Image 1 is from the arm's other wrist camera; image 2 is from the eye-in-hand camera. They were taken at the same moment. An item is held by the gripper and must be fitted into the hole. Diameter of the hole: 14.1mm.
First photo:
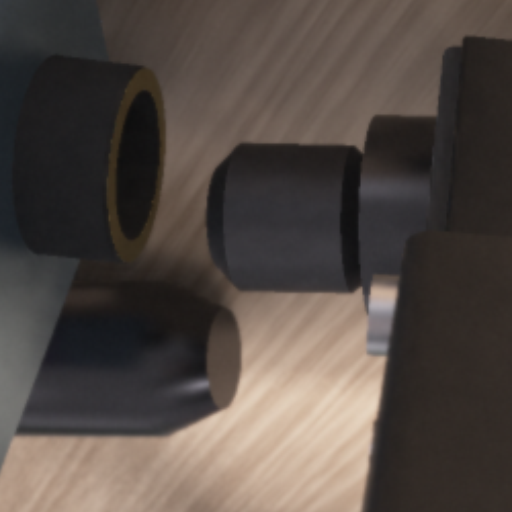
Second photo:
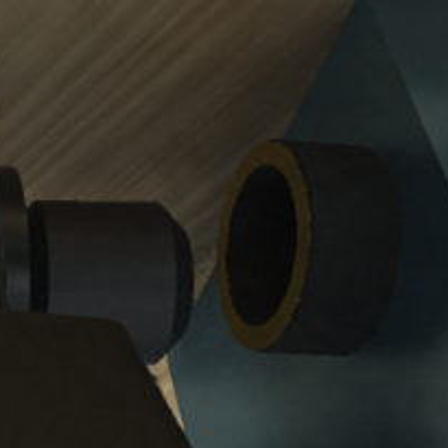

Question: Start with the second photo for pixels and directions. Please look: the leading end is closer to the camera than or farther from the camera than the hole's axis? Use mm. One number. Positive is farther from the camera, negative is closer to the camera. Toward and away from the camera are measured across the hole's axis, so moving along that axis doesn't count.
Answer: -3
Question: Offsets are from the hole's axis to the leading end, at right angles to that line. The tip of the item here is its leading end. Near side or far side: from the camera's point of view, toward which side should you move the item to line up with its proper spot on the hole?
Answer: Far side
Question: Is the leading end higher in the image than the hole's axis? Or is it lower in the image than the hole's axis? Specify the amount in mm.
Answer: lower, 4 mm
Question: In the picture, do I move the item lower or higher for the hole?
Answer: Move it higher in the picture.
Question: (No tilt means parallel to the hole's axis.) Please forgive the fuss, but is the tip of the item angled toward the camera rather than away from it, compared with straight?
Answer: Yes
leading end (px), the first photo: (221, 216)
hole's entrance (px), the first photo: (138, 165)
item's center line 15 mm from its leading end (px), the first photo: (387, 220)
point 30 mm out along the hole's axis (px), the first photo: (463, 203)
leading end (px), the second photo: (177, 283)
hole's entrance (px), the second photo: (259, 245)
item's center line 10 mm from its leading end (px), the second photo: (57, 282)
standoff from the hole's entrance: 9 mm
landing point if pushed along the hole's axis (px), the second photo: (274, 289)
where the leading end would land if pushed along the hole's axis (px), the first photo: (124, 206)
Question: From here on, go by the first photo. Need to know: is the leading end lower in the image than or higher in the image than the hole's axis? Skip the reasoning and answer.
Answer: lower
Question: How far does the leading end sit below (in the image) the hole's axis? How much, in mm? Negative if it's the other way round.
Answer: 4
